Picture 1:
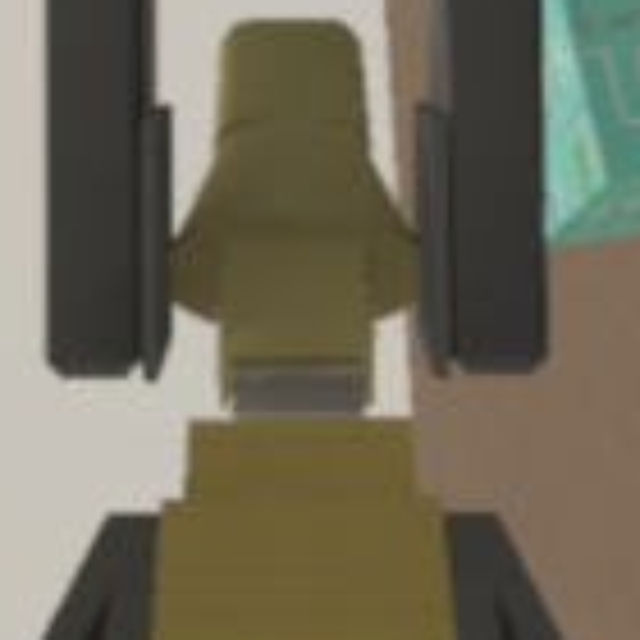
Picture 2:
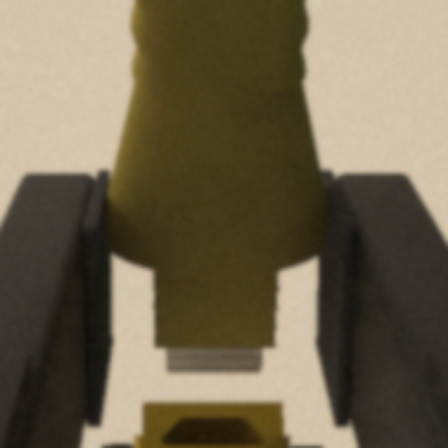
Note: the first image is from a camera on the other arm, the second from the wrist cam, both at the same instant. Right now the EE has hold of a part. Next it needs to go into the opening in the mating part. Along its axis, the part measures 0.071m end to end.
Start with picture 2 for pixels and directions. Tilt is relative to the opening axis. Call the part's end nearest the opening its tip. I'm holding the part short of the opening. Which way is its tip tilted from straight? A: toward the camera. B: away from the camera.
A
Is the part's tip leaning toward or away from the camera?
It's leaning toward the camera.
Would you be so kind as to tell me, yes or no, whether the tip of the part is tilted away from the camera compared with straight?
No
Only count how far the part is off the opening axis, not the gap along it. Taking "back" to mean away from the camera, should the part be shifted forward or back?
forward
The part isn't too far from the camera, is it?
Yes, it is.
